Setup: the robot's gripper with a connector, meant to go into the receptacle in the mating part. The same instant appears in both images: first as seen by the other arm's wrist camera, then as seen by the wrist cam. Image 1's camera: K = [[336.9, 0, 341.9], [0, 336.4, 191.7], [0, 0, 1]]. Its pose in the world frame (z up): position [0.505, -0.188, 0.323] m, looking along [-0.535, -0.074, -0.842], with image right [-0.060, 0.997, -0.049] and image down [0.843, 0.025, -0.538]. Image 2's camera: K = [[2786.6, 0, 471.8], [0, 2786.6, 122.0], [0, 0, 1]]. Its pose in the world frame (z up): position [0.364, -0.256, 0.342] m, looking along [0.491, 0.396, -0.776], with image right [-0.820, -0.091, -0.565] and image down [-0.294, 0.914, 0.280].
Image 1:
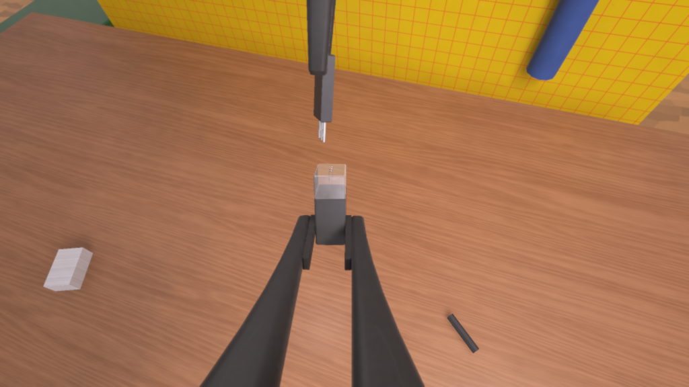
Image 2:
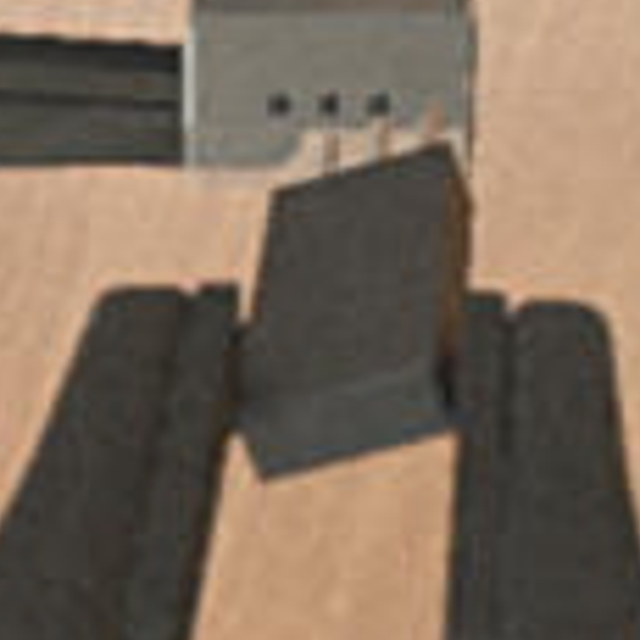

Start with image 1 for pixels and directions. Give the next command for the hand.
Swing the connector's back end 4 degrees to the left and 5 degrees further from the camera, pivoting on its tip. Turn it 21 degrees clockwise, as seen from its back end. Shift the connector 3 mm to the right and 2 mm nearer to the camera. Then push it straight in.

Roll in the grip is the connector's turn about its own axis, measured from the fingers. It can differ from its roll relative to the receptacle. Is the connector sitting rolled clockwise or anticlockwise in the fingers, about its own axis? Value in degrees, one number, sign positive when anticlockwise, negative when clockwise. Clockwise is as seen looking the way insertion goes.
20

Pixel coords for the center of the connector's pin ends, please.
(321, 139)

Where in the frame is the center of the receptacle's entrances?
(330, 169)

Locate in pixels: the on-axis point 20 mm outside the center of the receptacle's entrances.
(329, 106)

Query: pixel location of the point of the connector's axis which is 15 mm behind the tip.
(323, 91)

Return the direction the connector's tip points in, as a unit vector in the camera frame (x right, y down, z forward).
[-0.07, 0.91, 0.42]

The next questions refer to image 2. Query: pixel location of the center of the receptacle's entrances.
(331, 106)

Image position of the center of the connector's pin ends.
(382, 127)

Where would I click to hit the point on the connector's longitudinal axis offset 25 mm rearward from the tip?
(345, 418)

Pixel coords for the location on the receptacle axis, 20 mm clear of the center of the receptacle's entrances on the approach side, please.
(337, 283)

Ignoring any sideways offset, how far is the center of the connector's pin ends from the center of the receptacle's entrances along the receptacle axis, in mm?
9 mm

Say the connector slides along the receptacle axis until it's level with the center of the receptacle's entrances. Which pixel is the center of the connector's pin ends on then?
(376, 53)

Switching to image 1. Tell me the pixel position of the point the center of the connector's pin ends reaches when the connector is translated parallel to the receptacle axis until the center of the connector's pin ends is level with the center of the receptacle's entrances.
(322, 167)
